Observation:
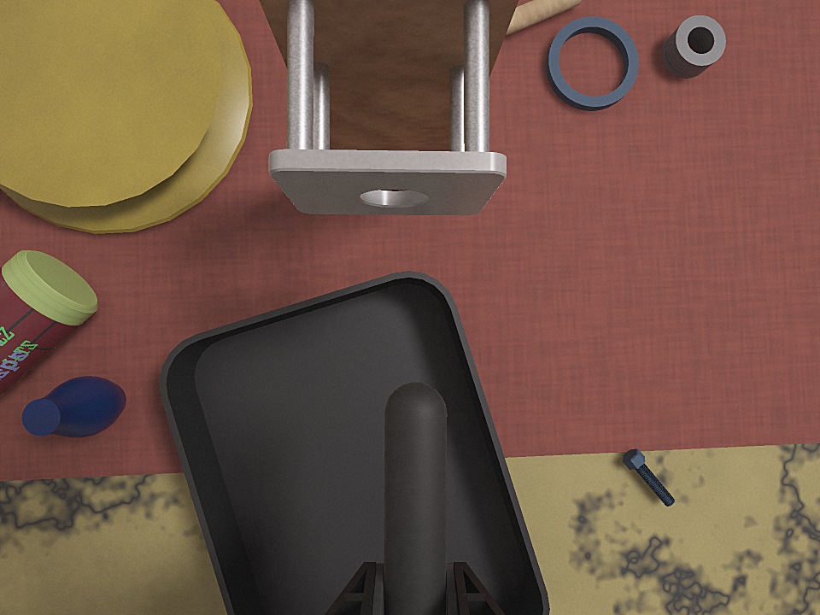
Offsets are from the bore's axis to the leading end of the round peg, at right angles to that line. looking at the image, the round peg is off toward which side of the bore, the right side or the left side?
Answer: the right side

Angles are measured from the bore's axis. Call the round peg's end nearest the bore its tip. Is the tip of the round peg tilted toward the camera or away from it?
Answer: toward

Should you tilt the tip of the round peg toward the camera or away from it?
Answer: away

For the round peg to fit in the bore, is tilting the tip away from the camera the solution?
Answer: Yes

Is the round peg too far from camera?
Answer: Yes

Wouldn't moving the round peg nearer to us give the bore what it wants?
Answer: Yes
